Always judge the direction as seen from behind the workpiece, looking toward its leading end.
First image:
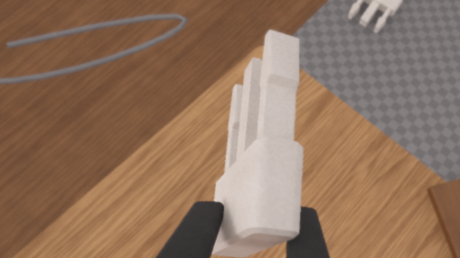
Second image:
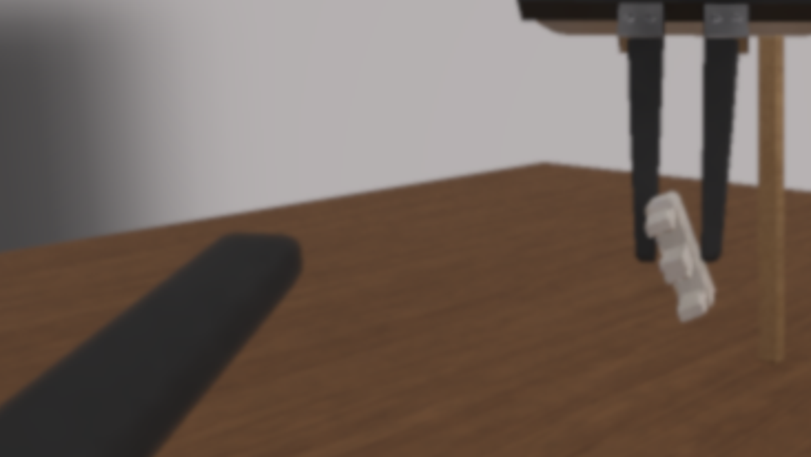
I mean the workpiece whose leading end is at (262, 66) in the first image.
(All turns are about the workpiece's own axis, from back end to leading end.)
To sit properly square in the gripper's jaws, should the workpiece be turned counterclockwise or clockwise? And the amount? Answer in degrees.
counterclockwise, 20°
